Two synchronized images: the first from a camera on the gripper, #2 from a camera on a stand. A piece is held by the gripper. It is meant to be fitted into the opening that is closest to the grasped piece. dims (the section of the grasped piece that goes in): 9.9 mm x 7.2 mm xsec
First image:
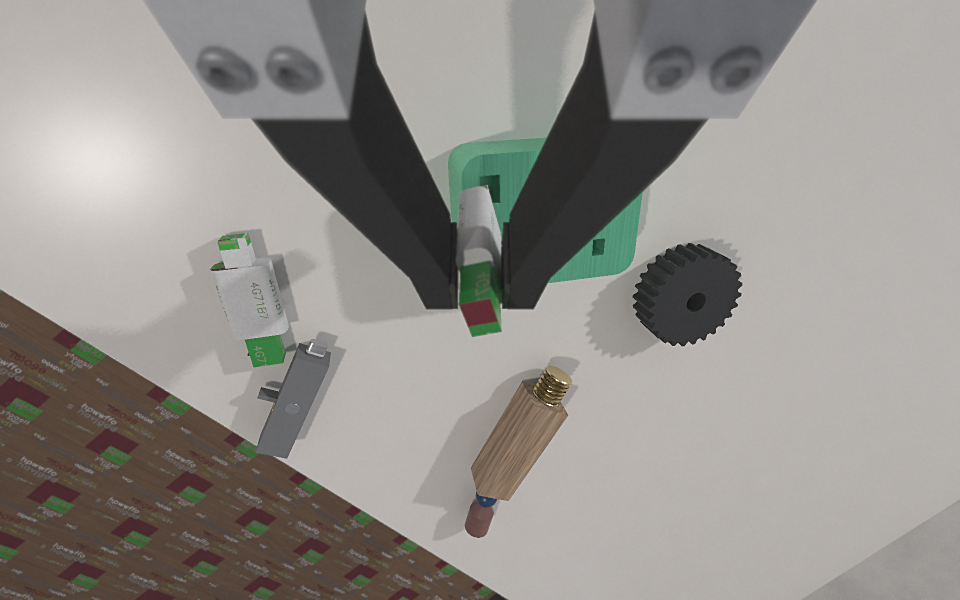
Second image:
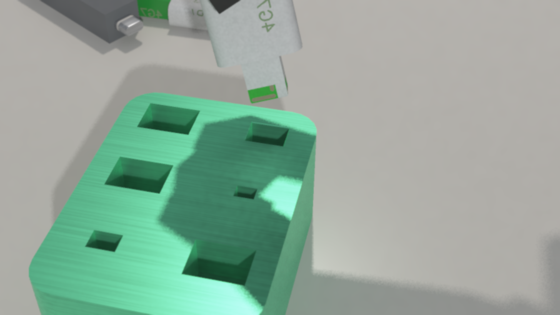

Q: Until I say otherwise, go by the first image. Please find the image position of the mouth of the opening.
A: (490, 190)
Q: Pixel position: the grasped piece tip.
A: (480, 198)
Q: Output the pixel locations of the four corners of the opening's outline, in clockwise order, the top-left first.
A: (479, 176), (499, 175), (500, 202), (480, 204)
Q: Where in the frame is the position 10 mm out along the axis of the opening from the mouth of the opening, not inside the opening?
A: (496, 196)
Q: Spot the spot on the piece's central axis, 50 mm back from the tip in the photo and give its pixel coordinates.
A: (480, 296)
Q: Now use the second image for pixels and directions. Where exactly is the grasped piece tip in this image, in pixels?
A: (269, 95)
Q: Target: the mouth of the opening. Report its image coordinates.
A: (267, 133)
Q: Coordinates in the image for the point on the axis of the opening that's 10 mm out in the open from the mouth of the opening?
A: (267, 103)
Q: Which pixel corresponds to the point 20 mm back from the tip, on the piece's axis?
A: (251, 22)
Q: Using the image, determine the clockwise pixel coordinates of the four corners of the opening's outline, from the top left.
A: (252, 122), (289, 127), (283, 145), (244, 139)
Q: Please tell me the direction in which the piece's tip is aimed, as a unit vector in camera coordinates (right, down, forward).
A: [0.22, 0.88, 0.42]
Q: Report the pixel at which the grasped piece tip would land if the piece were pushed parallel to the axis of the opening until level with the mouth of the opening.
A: (269, 120)
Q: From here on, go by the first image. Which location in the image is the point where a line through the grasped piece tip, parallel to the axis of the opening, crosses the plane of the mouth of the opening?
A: (475, 193)
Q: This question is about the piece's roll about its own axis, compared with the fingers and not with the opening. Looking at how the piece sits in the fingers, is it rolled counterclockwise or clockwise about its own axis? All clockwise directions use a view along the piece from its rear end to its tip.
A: counterclockwise
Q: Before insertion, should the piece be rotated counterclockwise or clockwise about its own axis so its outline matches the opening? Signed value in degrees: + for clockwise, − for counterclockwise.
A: 15
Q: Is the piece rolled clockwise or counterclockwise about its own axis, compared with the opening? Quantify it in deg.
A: counterclockwise, 15 degrees
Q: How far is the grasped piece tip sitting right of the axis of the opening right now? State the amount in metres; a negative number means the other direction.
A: -0.005
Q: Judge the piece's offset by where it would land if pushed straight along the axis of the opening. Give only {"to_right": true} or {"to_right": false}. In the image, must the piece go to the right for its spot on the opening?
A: {"to_right": true}
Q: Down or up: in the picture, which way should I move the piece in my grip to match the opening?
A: up
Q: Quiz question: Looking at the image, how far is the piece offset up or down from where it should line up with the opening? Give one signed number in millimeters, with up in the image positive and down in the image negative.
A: -1 mm
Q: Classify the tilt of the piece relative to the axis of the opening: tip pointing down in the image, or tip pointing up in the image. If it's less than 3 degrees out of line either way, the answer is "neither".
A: up
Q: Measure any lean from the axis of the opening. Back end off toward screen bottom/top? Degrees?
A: Toward screen bottom, 17°
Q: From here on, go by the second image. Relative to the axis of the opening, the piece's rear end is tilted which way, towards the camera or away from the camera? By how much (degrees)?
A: away, 17 degrees
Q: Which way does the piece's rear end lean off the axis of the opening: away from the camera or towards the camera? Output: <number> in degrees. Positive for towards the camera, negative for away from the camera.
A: -17
